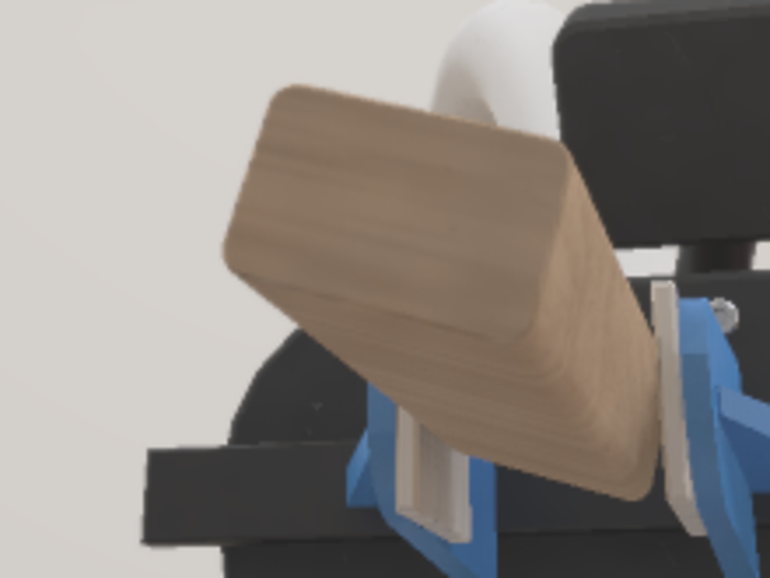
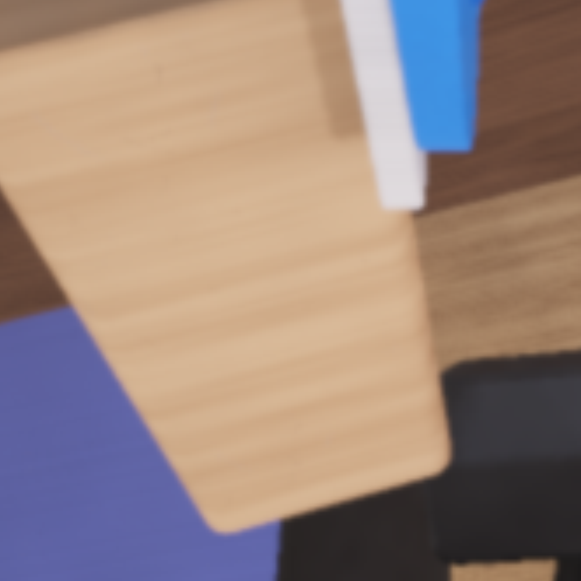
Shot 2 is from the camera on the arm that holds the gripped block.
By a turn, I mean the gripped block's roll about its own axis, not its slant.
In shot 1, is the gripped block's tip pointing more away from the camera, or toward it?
toward
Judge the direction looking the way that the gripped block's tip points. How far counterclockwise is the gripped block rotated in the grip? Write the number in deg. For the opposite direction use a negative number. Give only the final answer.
17
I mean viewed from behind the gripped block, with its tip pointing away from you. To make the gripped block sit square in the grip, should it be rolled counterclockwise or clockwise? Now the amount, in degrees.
17 degrees clockwise
